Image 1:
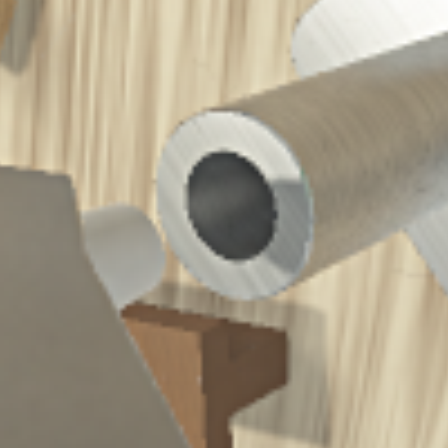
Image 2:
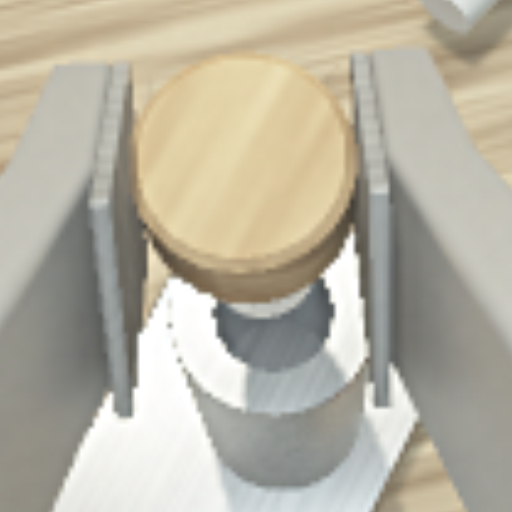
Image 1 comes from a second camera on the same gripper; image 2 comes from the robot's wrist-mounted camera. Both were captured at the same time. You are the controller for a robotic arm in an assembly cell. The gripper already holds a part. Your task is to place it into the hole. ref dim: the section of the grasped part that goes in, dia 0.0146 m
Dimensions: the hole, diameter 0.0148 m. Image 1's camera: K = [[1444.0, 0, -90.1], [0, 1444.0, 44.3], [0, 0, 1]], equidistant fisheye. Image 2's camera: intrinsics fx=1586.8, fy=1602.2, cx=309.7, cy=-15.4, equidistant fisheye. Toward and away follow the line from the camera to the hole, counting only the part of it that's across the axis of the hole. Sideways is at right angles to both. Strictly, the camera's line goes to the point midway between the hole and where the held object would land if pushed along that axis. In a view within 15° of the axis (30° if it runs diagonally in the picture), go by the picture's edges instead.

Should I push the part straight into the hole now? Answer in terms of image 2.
Not yet. Shift the part 0.7 mm to the right. Then push it straight in.
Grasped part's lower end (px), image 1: (128, 248)
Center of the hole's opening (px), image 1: (230, 206)
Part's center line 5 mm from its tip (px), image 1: (100, 260)
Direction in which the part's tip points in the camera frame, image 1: [0.76, -0.18, 0.63]
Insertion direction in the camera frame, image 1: [0.75, -0.16, 0.64]
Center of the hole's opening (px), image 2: (273, 312)
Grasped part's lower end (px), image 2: (262, 266)
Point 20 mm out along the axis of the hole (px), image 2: (269, 269)
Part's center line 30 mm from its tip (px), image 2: (245, 180)
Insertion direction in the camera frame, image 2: [0.00, 0.43, 0.90]
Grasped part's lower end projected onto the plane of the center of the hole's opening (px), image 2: (267, 308)
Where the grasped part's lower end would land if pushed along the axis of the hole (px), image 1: (226, 209)
